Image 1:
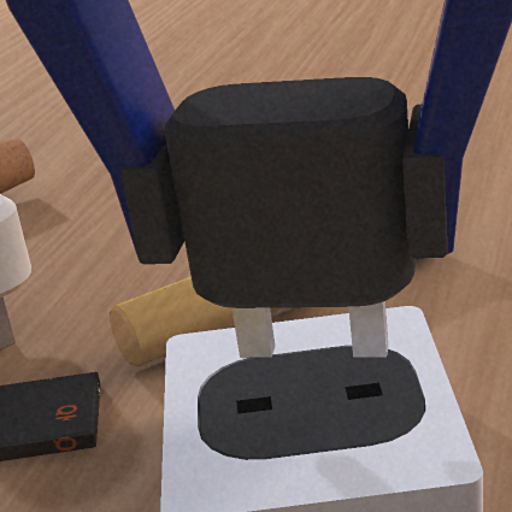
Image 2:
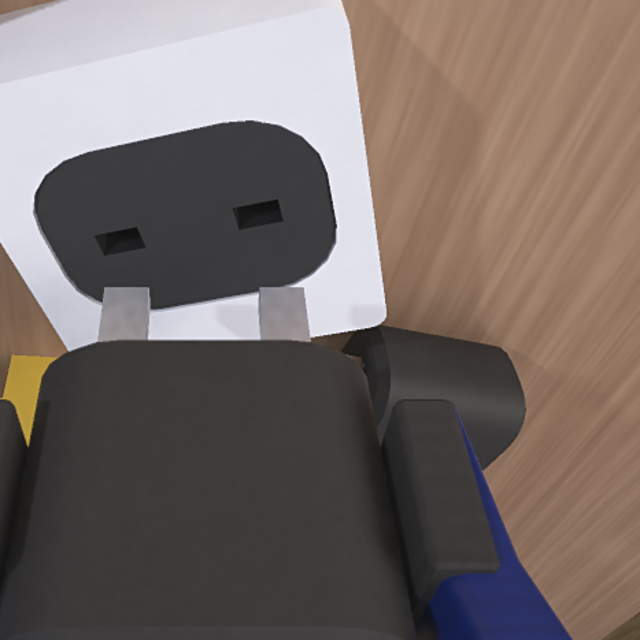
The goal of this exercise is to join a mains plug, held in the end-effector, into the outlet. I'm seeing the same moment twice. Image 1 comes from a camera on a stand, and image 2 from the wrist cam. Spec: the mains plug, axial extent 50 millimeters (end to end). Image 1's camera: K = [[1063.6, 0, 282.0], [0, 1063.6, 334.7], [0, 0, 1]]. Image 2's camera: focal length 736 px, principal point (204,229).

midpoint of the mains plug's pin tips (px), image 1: (314,353)
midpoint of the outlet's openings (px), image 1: (309,398)
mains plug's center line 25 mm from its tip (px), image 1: (300,236)
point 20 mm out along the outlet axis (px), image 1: (299,311)
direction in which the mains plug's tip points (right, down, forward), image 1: [0.12, 0.85, 0.52]
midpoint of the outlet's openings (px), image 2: (188,228)
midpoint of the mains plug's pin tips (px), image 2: (204,293)
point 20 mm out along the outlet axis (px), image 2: (187,330)
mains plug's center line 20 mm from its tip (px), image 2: (204,414)
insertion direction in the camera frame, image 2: [-0.01, -0.69, 0.73]
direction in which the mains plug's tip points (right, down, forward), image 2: [0.00, -0.69, 0.72]
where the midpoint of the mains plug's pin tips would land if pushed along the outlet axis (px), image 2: (203,237)
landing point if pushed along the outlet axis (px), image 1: (319,403)
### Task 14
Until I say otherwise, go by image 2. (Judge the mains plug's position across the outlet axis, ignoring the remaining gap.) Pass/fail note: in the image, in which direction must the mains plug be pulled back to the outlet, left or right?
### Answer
Left
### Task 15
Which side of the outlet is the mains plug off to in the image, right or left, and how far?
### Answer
Right, 2 mm
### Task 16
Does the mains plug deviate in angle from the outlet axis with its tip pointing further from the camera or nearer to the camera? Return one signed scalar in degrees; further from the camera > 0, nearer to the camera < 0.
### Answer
0
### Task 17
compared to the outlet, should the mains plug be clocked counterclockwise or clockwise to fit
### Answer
counterclockwise
